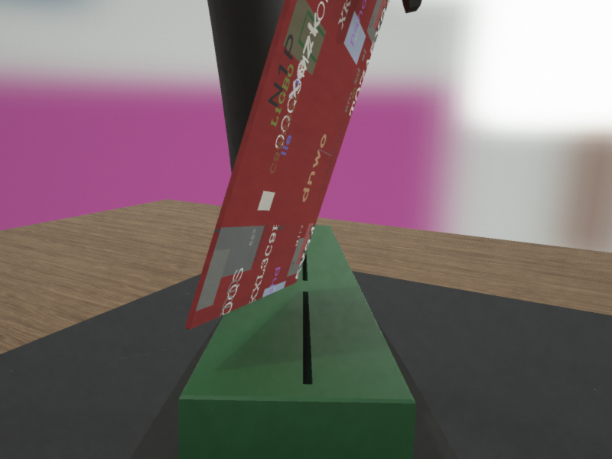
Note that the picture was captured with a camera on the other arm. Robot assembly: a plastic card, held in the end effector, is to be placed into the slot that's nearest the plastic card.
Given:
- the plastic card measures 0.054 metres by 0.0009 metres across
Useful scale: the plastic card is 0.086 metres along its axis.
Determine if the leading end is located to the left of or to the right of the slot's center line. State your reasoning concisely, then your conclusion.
Leading end at (255,299), slot at (306,325)
Gap along the axis ≈ 5.0 mm
Pushed straight in, it lands at (254,323)
Its miss has a component of 51.6 px to the left
Scale that way ≈ 4.91 px/mm
Offset = 51.6 / 4.91 = 10.5 mm
Answer: Left
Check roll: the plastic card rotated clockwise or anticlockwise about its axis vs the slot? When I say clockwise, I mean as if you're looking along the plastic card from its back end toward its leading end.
Clockwise
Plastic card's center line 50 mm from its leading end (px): (332,57)
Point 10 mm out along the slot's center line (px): (307,277)
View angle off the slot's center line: 72°
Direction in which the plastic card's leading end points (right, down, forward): [-0.31, 0.94, 0.11]
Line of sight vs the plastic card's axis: 74°
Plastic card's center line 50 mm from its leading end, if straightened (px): (257,43)
